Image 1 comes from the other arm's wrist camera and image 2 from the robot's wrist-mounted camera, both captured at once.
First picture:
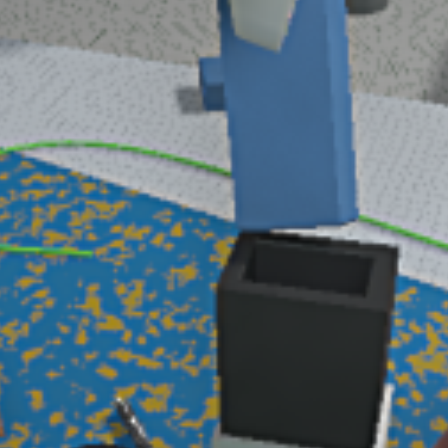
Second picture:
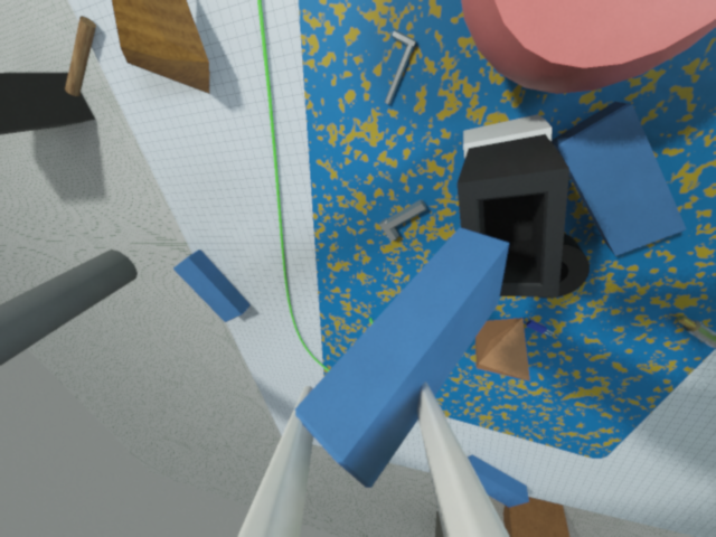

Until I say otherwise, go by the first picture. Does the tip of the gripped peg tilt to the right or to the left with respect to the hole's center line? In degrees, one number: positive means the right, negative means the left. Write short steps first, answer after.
Tip at [298, 226]
50 mm back along its center line: [286, 64]
If it were straight, that would be at [301, 78]
The difference has a component of 17.1 px to the left
At about 3.34 px/mm, that's 17.1 / 3.34 = 5.1 mm
Its back end leans asin(5.1 / 50) = 6° that way, so its tip points to the right
So: 6
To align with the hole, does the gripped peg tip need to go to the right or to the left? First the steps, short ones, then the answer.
Tip at [298, 226], hole at [307, 266]
Gap along the axis ≈ 7.4 mm
Pushed straight in, it lands at [297, 246]
Its miss has a component of 11.0 px to the left
Scale that way ≈ 3.12 px/mm
Offset = 11.0 / 3.12 = 3.5 mm
So: Right
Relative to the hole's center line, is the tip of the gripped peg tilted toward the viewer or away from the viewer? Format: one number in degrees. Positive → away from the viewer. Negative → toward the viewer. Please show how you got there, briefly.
If it were straight, the gripped peg would be seen about 58° from end-on
It's seen about 85° from end-on
Its back end leans 85 - 58 = 27° away from the viewer, so its tip points toward the viewer
So: -27
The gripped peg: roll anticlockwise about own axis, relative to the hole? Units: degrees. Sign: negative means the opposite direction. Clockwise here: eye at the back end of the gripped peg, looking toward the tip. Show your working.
Across its tip, its midline runs from [251, 228] to [346, 224]
Matched to the hole, that would run from [248, 229] to [348, 223]
So it's rolled about 10° clockwise
So: -10
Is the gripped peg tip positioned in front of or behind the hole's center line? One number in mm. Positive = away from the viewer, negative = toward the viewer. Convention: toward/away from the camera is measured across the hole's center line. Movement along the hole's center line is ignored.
11.5
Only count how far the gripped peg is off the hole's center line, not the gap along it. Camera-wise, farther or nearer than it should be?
Farther
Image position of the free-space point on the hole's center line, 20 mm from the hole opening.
[309, 211]
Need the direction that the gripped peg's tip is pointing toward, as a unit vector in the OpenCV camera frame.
[0.08, 0.98, 0.18]
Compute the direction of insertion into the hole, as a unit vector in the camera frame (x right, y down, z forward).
[-0.02, 0.79, 0.61]
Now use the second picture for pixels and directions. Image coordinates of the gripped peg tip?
[481, 266]
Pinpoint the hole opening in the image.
[510, 244]
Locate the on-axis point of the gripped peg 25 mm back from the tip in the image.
[448, 308]
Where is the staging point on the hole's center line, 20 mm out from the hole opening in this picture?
[512, 271]
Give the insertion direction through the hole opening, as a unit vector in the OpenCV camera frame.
[0.36, -0.53, 0.77]
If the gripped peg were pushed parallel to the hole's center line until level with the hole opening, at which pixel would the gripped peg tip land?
[482, 257]
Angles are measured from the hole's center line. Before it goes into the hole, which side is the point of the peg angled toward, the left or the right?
It's angled toward the right.
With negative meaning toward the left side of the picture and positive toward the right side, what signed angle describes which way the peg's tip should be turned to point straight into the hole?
-25°
